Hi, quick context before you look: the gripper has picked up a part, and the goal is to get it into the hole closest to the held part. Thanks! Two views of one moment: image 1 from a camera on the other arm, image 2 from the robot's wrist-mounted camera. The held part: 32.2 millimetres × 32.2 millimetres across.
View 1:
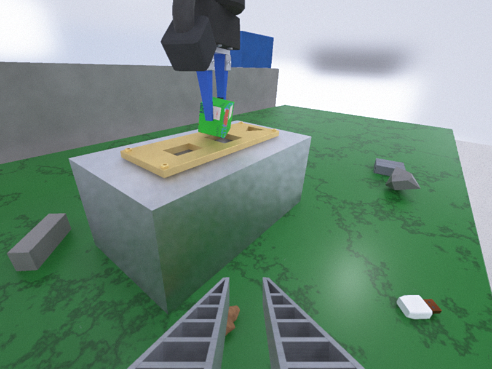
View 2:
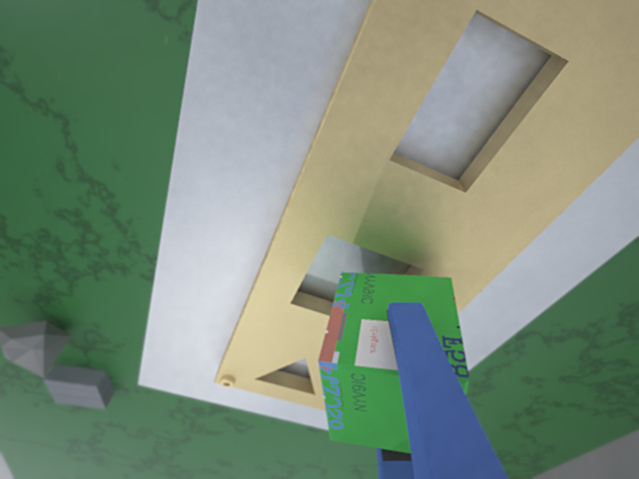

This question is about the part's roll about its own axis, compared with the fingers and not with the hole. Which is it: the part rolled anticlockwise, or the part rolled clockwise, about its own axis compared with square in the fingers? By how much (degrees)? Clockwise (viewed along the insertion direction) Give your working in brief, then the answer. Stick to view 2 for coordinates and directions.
Across its leading end, its midline runs from x=347, y=309 to x=443, y=316
Square in the fingers, that would run from x=347, y=304 to x=442, y=320
So it's rolled about 7° anticlockwise
=> Anticlockwise, 7 degrees
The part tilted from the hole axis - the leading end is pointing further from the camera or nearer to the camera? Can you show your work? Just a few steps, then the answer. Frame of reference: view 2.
If it were straight, the part would be seen about 50° from end-on
It's seen about 44° from end-on
Its back end leans 50 - 44 = 6° nearer to the camera, so its leading end points further from the camera
=> Further
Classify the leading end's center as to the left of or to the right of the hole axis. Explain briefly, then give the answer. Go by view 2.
Leading end at x=393, y=312, hole at x=353, y=287
Gap along the axis ≈ 5.6 mm
Pushed straight in, it lands at x=391, y=299
Its miss has a component of 37.0 px to the right
Scale that way ≈ 3.01 px/mm
Offset = 37.0 / 3.01 = 12.3 mm
=> Right
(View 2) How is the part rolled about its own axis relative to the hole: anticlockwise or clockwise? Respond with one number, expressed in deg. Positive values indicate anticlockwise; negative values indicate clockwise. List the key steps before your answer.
Across its leading end, its midline runs from x=347, y=309 to x=443, y=316
Matched to the hole, that would run from x=351, y=292 to x=435, y=332
So it's rolled about 29° anticlockwise
=> 29
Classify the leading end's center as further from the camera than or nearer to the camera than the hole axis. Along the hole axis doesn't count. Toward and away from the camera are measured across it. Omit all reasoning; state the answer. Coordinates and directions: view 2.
Further
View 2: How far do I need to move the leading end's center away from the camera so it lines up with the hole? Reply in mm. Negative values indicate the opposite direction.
-7.3
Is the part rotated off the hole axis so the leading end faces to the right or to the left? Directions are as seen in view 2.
Right
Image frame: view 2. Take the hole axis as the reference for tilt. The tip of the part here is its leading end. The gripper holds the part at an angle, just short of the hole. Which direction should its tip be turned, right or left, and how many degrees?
Left, 9 degrees
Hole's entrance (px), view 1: x=223, y=137
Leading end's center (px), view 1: x=214, y=130
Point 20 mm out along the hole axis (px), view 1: x=223, y=120
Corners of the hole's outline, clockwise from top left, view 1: x=204, y=137, x=222, y=132, x=242, y=137, x=224, y=143
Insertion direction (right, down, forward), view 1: [-0.05, 0.89, 0.45]
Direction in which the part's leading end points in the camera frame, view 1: [-0.18, 0.81, 0.55]
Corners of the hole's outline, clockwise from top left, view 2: x=327, y=234, x=423, y=269, x=374, y=329, x=289, y=303
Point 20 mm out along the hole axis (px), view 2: x=355, y=337
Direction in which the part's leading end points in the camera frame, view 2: [0.21, -0.52, 0.83]
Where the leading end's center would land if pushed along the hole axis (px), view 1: x=214, y=135
